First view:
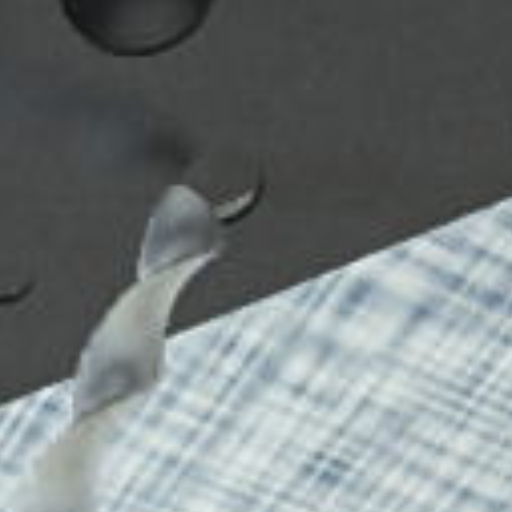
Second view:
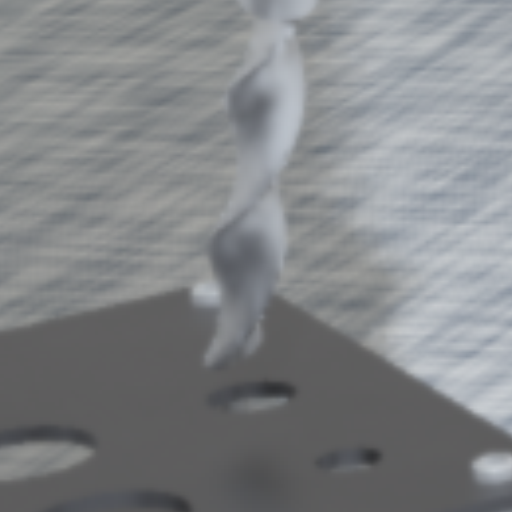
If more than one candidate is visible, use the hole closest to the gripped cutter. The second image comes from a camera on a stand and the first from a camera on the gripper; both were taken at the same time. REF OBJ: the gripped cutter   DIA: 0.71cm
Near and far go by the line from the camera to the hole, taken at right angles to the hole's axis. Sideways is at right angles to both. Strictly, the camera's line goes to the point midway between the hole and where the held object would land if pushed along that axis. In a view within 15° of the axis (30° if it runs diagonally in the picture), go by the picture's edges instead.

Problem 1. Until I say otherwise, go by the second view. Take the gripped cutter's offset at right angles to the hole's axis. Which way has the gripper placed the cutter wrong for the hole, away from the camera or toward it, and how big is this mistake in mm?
Toward the camera, 3.5 mm.
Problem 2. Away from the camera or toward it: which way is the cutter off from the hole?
toward
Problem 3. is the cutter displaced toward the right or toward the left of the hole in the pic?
toward the left
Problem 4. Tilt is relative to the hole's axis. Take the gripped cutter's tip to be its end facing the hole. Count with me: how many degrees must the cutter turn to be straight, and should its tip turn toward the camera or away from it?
28 degrees, toward the camera.
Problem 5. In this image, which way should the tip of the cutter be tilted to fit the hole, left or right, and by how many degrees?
Right, 10 degrees
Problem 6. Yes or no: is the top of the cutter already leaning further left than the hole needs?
no
